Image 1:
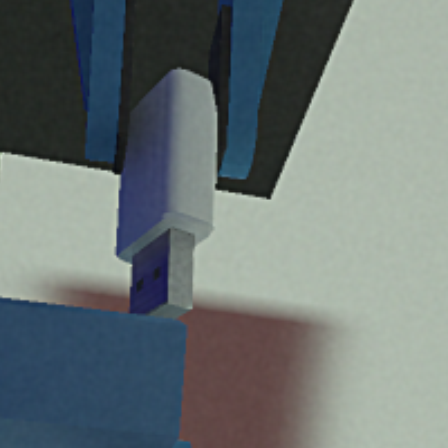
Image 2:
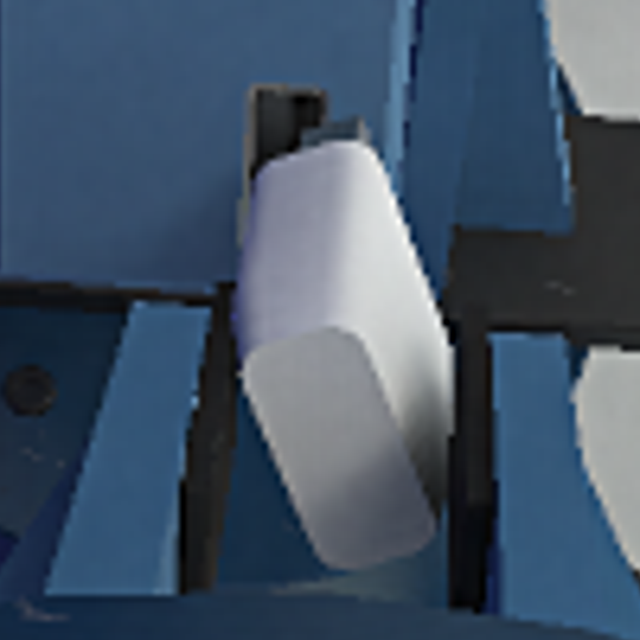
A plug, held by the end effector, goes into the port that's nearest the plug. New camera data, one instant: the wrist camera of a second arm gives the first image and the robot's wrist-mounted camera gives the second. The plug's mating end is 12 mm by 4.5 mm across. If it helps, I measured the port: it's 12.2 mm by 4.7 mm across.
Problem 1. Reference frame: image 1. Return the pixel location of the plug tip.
(159,318)
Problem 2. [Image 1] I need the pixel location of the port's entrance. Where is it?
(122,336)
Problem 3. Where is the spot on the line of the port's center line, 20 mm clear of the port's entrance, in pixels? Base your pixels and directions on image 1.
(132,212)
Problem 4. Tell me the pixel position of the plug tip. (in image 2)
(359,197)
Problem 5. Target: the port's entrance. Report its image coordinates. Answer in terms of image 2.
(284,170)
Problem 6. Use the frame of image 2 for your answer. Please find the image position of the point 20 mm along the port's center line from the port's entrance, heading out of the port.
(274,300)
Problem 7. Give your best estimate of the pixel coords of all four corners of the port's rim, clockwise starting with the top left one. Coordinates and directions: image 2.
(254,89), (322,94), (312,249), (247,244)
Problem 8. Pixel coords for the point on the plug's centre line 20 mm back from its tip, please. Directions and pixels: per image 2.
(349,322)
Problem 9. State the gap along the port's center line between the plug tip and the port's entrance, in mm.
3.5
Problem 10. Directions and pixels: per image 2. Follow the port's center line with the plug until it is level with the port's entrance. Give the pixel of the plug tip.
(359,176)
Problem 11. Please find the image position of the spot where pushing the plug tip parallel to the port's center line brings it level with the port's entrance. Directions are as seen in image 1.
(157,340)
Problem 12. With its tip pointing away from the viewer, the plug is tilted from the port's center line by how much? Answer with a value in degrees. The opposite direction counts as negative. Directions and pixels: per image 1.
-1
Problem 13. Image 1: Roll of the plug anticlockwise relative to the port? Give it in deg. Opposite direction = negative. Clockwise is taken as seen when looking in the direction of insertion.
23
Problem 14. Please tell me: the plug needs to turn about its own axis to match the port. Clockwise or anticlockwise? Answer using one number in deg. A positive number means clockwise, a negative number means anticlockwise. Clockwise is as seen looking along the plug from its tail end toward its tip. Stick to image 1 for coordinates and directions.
23
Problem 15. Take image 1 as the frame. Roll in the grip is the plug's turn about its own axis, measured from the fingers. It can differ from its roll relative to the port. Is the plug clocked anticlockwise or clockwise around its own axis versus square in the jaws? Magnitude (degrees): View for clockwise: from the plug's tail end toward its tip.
23 deg anticlockwise
